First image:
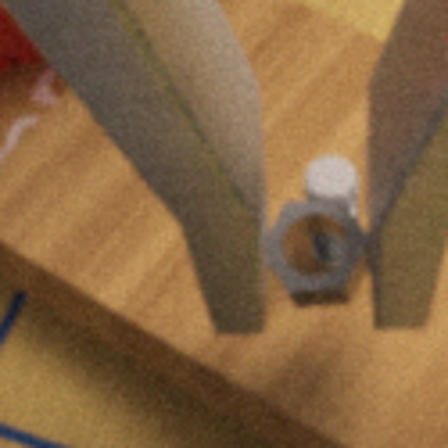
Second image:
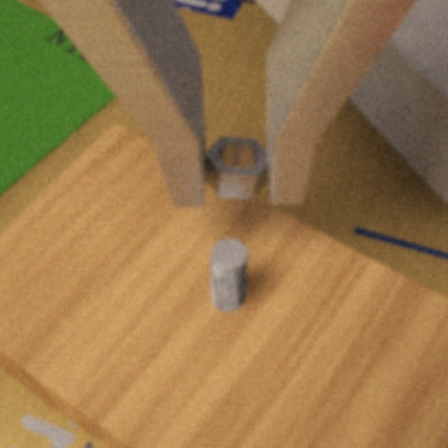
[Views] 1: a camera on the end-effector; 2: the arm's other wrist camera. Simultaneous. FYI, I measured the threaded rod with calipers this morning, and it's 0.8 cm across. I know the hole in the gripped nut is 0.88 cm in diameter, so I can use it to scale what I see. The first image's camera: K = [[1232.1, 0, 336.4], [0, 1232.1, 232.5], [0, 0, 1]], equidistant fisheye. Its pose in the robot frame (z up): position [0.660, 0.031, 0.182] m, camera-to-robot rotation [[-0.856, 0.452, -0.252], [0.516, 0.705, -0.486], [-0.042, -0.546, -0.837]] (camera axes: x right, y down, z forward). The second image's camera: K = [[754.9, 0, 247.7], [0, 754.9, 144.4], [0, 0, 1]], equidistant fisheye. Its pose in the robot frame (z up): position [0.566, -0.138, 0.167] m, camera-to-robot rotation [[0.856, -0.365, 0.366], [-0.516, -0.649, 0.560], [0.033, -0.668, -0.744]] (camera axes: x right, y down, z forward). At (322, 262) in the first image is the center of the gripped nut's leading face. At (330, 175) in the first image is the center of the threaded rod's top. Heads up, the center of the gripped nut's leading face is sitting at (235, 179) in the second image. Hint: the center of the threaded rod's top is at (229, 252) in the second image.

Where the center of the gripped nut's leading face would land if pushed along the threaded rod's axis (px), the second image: (234, 189)

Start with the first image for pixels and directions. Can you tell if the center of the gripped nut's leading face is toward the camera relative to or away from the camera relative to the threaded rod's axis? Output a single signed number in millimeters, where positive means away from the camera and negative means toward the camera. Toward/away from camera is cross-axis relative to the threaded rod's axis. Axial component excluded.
-17

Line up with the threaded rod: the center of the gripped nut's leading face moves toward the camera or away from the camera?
Away
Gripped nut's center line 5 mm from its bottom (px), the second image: (237, 162)
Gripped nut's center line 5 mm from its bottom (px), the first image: (316, 248)
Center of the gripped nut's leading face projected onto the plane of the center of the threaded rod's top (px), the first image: (323, 275)

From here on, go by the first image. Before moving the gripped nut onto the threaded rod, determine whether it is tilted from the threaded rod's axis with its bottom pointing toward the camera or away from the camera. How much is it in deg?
10.0° away

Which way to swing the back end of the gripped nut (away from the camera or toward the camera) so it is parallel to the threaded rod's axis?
Away
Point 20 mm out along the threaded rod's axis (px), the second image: (230, 193)
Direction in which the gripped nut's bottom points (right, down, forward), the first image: [0.13, 0.38, 0.92]

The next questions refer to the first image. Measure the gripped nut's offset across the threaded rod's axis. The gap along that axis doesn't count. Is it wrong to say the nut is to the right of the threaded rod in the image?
Yes
